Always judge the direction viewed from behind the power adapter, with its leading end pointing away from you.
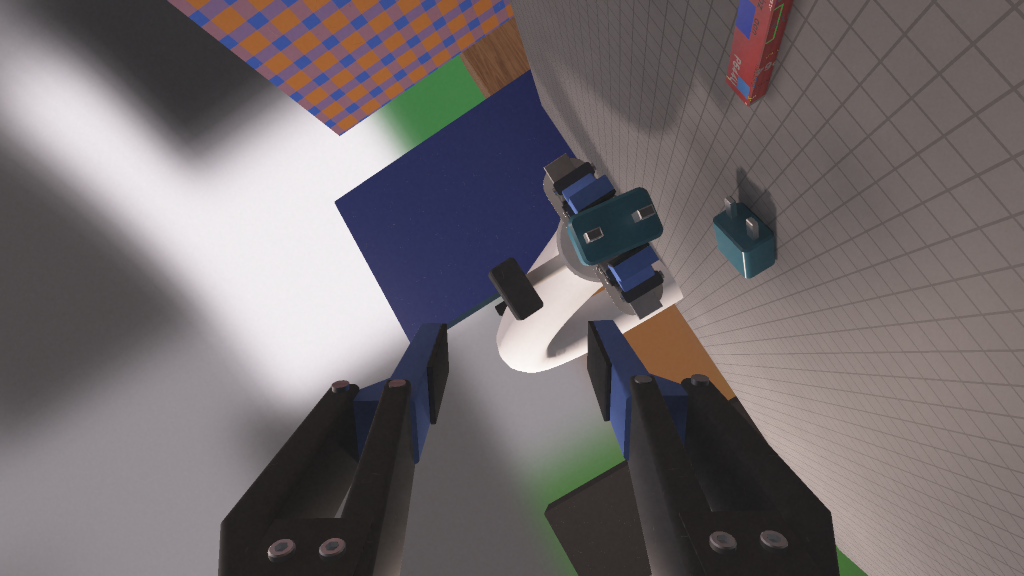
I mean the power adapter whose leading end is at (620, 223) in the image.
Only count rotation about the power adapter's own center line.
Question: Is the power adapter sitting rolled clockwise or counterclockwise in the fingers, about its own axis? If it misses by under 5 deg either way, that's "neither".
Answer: Counterclockwise
